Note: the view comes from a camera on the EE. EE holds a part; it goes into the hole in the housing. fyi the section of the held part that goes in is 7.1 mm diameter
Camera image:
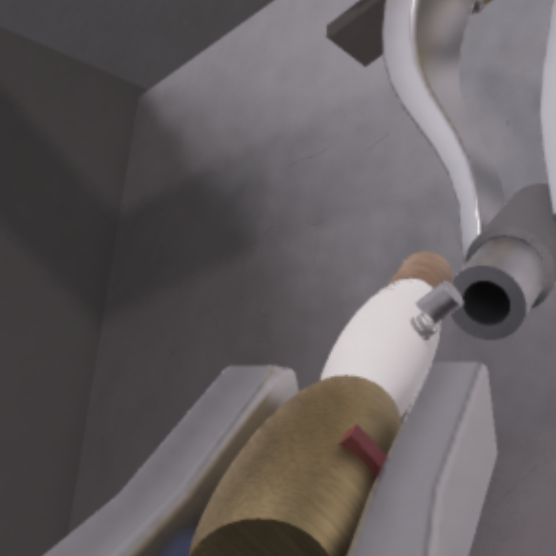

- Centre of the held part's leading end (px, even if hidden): x=427, y=274
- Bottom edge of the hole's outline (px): x=487, y=325
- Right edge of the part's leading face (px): x=448, y=273
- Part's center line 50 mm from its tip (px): x=343, y=430
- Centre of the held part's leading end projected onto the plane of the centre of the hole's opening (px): x=455, y=243
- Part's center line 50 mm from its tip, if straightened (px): x=224, y=492
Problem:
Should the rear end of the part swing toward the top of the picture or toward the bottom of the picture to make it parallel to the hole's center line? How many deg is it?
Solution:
Down, 7°
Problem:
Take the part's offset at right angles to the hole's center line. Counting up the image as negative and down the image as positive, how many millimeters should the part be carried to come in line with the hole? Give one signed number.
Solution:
+9 mm
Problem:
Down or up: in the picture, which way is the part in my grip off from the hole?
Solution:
up
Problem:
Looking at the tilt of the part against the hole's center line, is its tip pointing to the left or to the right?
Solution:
Left
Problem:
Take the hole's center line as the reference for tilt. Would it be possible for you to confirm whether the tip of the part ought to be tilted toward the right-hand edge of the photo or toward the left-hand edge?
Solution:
It ought to be tilted toward the right-hand edge.
